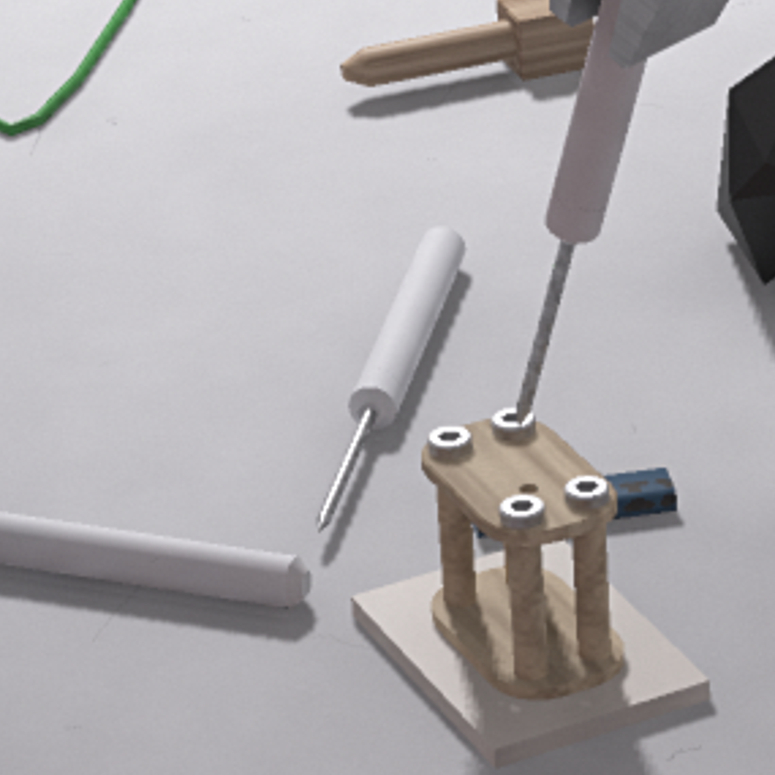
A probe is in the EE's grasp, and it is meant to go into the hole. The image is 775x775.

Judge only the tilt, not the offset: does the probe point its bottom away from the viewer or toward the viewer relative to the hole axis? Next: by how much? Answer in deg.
15 degrees away
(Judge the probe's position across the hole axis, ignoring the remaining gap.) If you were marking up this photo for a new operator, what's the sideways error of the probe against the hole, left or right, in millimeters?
Left, 1 mm
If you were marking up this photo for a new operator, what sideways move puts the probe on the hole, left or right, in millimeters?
Right, 1 mm
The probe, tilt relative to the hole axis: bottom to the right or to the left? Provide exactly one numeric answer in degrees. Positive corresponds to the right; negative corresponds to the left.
-13
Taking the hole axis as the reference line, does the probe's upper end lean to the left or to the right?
right
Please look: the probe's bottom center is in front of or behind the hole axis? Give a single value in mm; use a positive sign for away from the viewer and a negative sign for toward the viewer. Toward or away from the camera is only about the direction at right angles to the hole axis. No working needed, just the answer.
1
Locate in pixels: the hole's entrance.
(528, 488)
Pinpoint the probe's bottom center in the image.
(518, 426)
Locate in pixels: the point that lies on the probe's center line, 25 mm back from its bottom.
(552, 299)
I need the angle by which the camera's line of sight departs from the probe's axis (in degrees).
47
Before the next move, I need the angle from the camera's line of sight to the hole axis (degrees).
60
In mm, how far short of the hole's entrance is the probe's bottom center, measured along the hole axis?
10 mm
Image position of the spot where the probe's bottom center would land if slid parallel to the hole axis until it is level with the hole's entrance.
(522, 487)
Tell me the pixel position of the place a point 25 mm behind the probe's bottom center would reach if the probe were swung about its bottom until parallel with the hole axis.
(510, 271)
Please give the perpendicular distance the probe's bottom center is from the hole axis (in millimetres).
1
